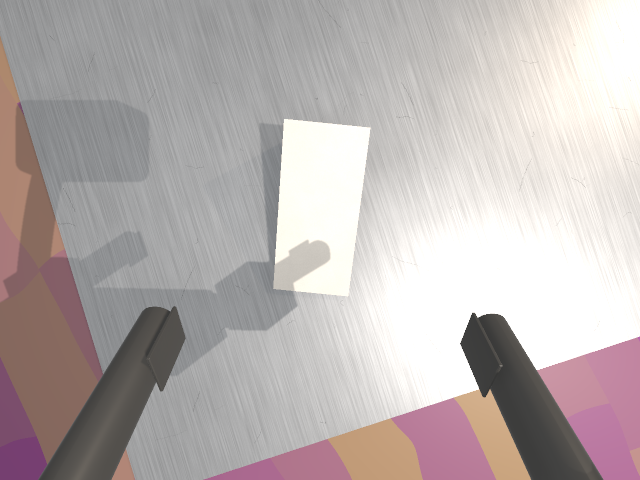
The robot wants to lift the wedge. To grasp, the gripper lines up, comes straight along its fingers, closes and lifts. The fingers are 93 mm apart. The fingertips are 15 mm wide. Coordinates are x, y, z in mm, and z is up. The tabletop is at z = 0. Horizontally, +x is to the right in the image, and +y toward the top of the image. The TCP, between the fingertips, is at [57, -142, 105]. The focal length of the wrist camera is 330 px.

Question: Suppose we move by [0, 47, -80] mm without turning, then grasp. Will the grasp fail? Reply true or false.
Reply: true
